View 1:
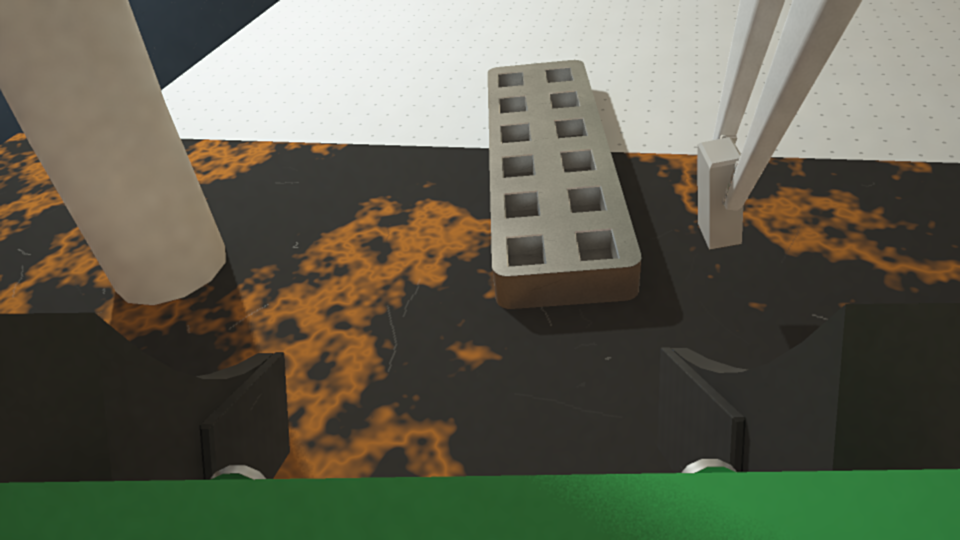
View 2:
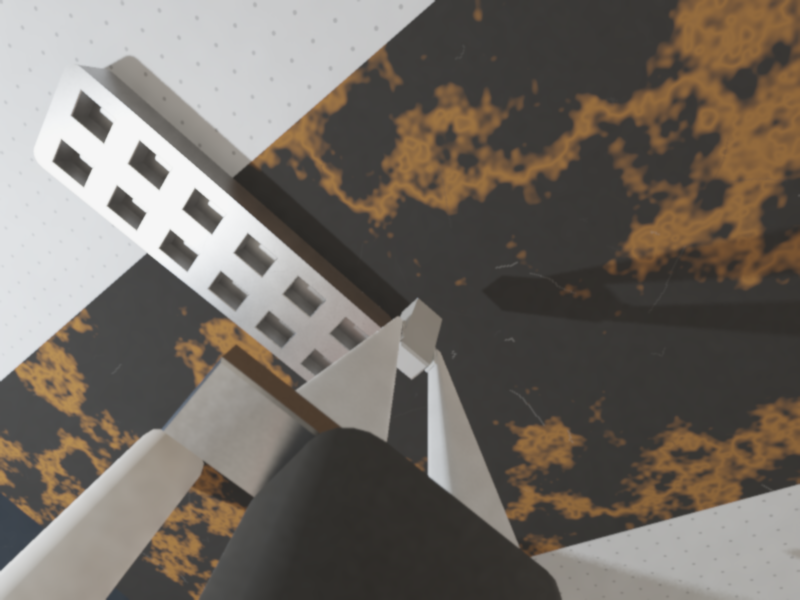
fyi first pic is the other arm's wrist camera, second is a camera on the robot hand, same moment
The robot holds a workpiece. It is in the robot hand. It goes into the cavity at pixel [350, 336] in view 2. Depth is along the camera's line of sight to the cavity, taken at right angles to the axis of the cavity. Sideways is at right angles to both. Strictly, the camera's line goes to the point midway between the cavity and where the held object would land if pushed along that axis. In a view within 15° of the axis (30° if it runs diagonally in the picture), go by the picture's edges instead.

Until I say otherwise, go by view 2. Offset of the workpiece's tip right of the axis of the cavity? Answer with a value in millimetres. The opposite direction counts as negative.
27.3
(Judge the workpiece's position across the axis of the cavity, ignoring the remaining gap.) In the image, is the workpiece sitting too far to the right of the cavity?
Yes
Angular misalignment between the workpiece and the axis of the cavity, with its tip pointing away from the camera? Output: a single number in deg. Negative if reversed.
-7
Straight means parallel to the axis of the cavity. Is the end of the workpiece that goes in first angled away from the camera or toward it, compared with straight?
toward
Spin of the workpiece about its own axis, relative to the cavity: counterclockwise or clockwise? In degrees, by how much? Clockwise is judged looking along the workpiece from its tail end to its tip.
counterclockwise, 1°
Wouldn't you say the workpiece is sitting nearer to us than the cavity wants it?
Yes
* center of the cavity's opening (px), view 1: [596, 244]
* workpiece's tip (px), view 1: [719, 235]
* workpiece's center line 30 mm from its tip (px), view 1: [720, 163]
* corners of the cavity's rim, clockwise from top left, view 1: [575, 231], [611, 229], [618, 257], [580, 260]
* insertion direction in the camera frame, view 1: [0.10, 0.76, 0.64]
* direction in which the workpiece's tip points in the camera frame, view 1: [0.22, 0.73, 0.64]
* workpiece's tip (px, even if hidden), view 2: [422, 314]
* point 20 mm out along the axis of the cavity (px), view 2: [339, 357]
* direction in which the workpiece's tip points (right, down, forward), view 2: [0.22, -0.48, 0.85]
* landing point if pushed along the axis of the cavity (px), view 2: [425, 304]
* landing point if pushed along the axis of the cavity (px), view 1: [715, 259]
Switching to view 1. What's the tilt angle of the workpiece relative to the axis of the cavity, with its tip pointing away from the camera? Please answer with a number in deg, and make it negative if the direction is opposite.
3
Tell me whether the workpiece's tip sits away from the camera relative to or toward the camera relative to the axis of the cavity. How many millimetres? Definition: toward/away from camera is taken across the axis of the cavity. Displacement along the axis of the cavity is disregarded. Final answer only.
toward, 3.7 mm
